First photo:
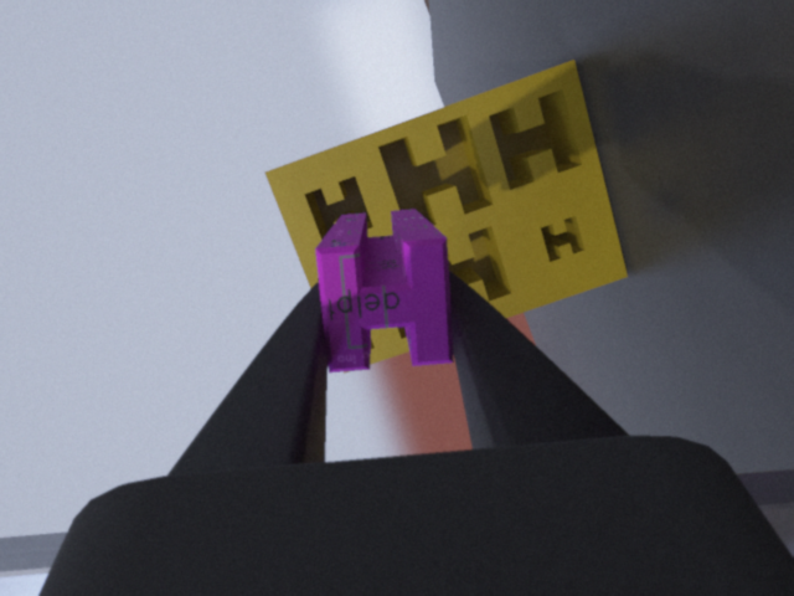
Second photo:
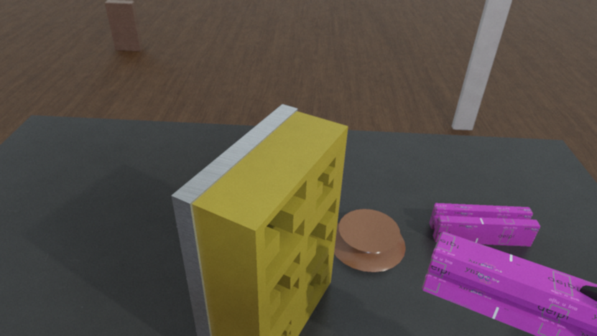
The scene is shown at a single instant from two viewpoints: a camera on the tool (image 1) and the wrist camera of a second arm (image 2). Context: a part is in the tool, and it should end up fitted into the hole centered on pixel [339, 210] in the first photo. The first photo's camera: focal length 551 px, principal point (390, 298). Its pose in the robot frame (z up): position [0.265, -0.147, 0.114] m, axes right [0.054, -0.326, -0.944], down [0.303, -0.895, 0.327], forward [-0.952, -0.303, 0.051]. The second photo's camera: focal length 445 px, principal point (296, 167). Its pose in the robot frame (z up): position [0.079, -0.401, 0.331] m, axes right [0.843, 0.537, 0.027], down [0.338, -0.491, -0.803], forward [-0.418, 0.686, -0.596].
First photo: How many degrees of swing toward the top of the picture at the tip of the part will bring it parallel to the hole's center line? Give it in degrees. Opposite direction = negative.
1

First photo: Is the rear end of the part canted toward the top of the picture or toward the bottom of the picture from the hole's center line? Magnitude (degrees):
Up, 1°

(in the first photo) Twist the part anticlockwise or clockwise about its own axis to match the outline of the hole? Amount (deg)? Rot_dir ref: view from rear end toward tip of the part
Anticlockwise, 15°

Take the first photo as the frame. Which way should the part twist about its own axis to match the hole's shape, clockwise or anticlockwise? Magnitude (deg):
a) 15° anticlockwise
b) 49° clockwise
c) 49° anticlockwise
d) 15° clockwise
a

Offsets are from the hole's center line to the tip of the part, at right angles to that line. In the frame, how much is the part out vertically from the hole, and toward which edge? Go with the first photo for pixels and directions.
8 mm, toward the bottom edge

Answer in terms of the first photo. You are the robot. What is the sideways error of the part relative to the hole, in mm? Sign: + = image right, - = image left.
+21 mm

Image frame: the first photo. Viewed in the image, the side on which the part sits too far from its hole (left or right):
Right

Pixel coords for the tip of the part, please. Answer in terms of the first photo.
(381, 247)

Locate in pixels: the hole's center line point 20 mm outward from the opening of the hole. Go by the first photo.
(336, 214)

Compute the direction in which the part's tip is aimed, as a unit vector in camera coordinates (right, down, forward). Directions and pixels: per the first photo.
[-0.03, -0.22, 0.97]

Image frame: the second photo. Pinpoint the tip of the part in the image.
(431, 259)

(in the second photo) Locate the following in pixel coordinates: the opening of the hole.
(325, 183)

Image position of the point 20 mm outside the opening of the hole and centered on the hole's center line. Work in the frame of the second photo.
(352, 193)

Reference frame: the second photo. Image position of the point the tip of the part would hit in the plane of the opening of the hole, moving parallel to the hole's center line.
(315, 214)

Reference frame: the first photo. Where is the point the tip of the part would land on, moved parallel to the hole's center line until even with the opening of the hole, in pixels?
(379, 224)
